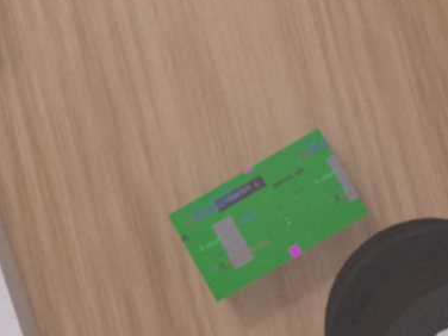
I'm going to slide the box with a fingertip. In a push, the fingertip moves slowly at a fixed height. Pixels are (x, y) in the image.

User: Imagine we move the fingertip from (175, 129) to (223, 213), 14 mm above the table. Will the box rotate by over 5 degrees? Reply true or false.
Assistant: true
